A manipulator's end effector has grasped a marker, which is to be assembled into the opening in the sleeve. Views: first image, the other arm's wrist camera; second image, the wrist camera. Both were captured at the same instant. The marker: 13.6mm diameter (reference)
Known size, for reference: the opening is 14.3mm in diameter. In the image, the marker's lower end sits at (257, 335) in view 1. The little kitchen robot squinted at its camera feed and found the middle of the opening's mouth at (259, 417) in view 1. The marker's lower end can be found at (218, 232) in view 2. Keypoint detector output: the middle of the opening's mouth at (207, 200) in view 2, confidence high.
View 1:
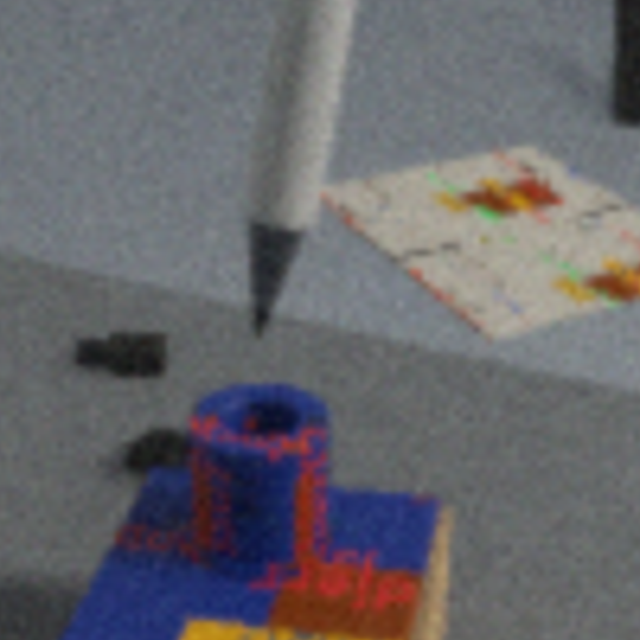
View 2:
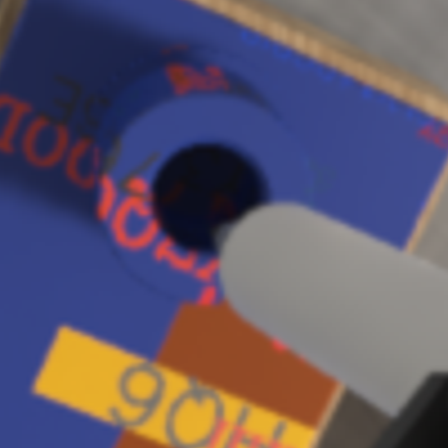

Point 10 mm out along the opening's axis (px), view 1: (258, 371)
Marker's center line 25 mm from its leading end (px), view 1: (280, 207)
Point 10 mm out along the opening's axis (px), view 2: (213, 217)
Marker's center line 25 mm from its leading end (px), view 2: (285, 269)
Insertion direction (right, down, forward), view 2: [-0.19, -0.32, 0.93]
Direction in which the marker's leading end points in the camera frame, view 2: [-0.39, -0.25, 0.89]
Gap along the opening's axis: 17.7 mm
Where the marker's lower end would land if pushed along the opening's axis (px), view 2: (207, 201)
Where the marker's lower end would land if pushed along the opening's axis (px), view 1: (259, 417)

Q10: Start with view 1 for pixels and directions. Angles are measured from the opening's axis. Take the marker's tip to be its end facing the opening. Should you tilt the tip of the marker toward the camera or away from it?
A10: away

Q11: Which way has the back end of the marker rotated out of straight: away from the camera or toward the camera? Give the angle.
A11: Away from the camera, 5.8°

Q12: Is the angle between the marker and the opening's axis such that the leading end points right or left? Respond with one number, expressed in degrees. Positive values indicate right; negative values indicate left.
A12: -10.9

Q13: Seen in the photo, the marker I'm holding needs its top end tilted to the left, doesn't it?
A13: Yes
